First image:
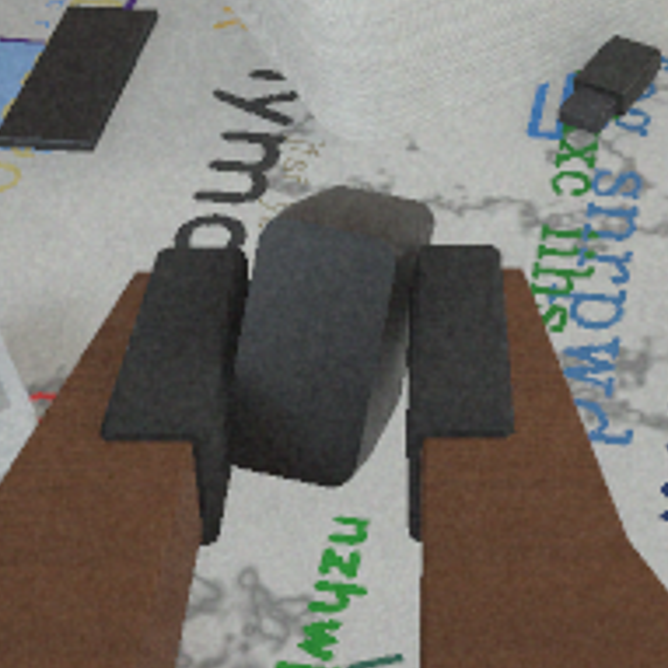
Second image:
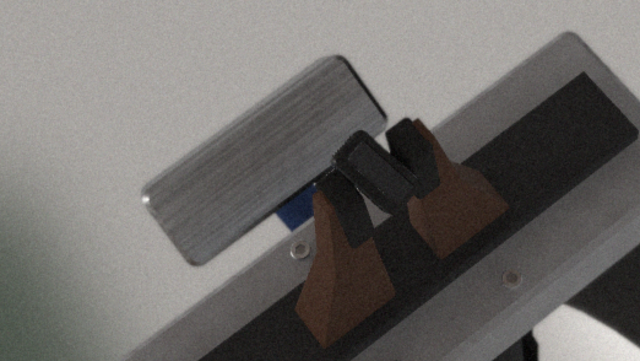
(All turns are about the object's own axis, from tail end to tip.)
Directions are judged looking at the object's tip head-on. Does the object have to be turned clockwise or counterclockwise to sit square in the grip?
clockwise

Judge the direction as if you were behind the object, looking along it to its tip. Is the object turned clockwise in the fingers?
yes

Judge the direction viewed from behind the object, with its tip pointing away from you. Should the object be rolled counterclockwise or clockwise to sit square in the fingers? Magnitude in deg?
11.7 degrees counterclockwise

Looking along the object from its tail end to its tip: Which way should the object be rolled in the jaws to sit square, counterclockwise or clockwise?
counterclockwise
